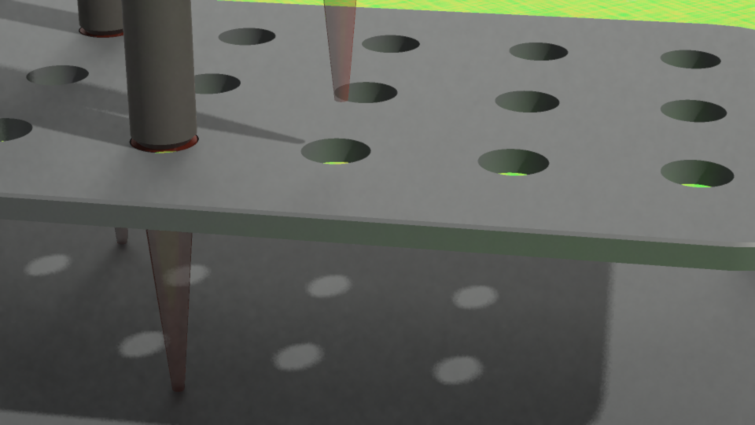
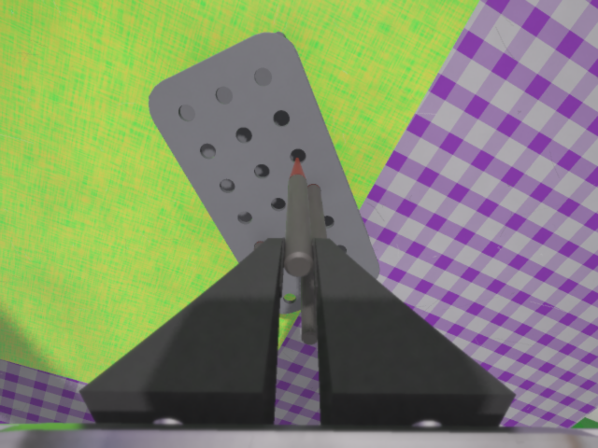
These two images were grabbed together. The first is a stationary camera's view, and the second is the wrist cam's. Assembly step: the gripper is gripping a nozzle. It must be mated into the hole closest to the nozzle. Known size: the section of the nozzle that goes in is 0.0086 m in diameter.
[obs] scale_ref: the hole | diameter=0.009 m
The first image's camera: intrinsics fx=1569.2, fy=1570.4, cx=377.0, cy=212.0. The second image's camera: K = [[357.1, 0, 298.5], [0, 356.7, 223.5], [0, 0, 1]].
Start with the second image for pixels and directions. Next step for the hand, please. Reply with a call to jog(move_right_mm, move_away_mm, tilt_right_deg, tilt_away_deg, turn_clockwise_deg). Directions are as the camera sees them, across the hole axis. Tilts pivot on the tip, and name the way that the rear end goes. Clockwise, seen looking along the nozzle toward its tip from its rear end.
jog(0.4, 0.6, -1, 0, 0)
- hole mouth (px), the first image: (335, 150)
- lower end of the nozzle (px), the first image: (341, 99)
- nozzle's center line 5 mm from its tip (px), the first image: (340, 62)
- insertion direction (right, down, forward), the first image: [0.00, 0.91, 0.40]
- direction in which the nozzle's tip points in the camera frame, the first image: [0.00, 0.91, 0.41]
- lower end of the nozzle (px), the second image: (297, 159)
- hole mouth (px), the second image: (298, 156)
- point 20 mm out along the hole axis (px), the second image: (297, 167)
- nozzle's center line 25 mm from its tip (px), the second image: (297, 173)
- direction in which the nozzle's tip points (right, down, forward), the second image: [-0.01, -0.45, 0.89]
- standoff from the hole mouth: 7 mm
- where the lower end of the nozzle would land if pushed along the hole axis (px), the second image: (297, 155)
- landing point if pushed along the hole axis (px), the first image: (341, 150)
